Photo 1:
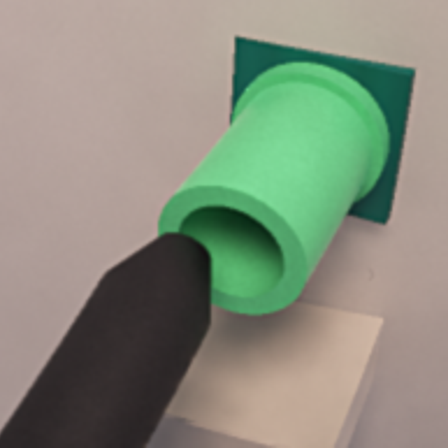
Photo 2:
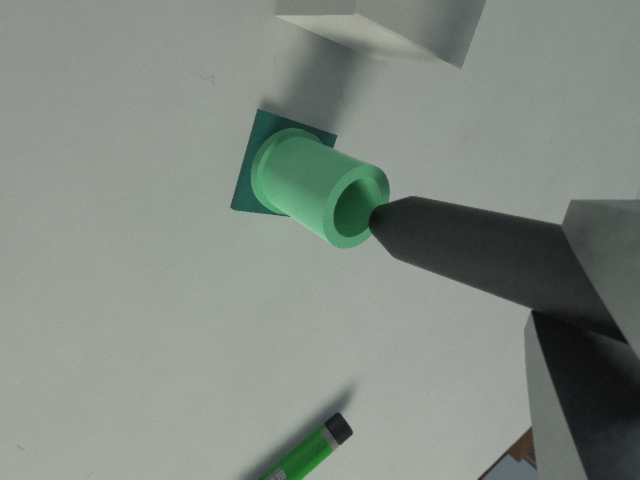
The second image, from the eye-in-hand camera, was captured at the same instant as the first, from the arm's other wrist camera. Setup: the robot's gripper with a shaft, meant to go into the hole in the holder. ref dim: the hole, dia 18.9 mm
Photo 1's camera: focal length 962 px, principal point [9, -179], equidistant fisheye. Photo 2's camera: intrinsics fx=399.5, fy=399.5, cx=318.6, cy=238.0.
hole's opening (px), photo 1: [230, 252]
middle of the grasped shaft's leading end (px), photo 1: [183, 252]
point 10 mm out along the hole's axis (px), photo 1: [202, 290]
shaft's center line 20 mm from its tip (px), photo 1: [128, 349]
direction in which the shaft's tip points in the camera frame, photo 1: [0.50, -0.44, 0.74]
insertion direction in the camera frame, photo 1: [0.59, -0.26, 0.77]
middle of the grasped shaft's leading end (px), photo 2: [380, 220]
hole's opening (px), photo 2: [358, 208]
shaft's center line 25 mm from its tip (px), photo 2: [451, 240]
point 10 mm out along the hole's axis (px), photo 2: [382, 221]
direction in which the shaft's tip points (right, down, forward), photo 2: [-0.60, -0.24, 0.77]
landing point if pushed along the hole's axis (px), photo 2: [369, 214]
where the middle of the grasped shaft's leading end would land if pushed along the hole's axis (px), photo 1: [197, 235]
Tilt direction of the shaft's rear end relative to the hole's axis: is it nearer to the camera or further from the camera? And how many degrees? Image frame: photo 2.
6° nearer
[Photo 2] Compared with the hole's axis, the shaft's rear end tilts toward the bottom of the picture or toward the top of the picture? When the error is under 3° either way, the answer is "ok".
up
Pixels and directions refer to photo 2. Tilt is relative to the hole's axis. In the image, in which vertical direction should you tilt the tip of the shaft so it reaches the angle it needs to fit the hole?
Up
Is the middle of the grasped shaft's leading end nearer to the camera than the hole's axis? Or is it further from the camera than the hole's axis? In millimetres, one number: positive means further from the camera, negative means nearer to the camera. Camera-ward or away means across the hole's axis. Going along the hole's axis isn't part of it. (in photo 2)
6.1
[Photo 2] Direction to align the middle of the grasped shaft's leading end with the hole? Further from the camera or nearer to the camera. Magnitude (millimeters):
6.1 mm nearer
